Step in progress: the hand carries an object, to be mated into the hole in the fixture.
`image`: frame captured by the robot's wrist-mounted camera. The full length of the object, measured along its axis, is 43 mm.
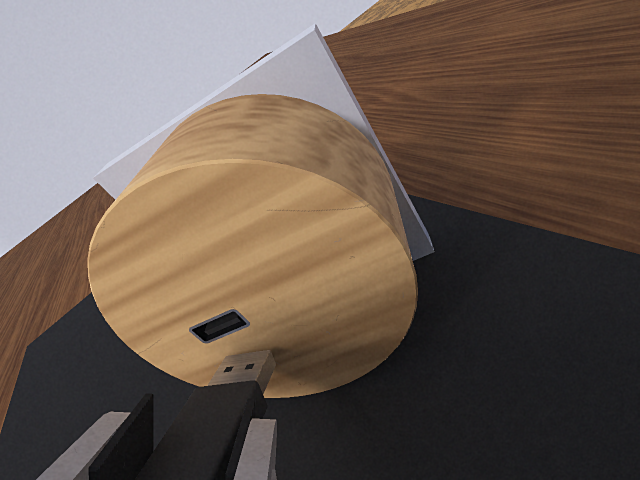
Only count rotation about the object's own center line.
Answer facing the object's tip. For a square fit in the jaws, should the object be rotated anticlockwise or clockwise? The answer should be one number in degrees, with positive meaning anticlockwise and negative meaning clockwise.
20
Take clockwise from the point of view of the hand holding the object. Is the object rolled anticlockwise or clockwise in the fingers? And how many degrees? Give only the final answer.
20° anticlockwise
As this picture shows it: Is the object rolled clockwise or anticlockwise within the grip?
anticlockwise
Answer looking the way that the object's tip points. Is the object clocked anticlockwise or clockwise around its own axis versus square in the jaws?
anticlockwise
